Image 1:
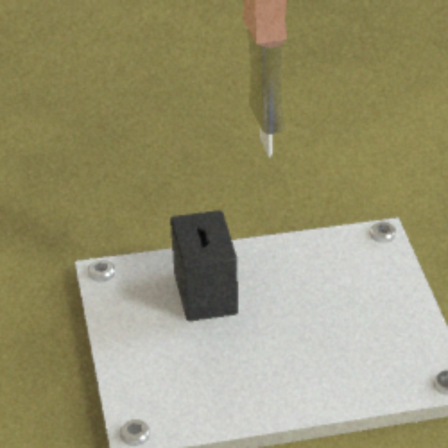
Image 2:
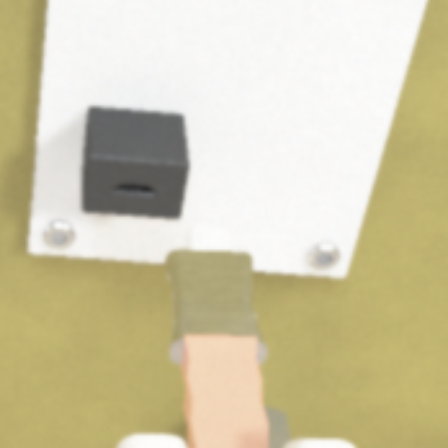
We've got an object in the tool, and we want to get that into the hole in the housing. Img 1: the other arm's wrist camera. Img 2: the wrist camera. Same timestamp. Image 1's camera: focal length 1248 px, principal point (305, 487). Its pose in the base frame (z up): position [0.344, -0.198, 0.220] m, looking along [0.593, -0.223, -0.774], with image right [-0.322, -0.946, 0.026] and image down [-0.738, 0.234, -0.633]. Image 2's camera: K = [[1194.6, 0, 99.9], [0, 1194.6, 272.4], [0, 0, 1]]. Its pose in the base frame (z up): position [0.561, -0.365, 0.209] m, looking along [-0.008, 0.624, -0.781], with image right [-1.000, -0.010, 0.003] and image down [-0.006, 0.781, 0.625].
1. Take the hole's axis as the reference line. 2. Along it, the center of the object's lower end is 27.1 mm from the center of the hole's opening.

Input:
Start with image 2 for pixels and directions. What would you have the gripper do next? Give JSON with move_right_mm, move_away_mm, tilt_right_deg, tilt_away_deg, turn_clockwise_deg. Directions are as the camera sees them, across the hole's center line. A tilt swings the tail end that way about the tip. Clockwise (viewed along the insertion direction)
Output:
{"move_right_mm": -10.5, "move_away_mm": 10.6, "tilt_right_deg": 1, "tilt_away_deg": -1, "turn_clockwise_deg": 4}
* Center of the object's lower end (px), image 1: (267, 147)
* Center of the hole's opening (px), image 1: (203, 236)
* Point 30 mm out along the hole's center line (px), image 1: (197, 118)
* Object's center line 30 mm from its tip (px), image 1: (264, 8)
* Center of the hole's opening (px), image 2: (135, 189)
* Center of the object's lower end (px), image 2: (206, 229)
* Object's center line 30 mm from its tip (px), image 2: (220, 375)
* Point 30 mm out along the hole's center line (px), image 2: (140, 304)
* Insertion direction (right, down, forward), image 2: [0.00, -0.62, 0.78]
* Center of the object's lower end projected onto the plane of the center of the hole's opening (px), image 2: (194, 130)
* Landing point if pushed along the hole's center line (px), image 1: (267, 253)
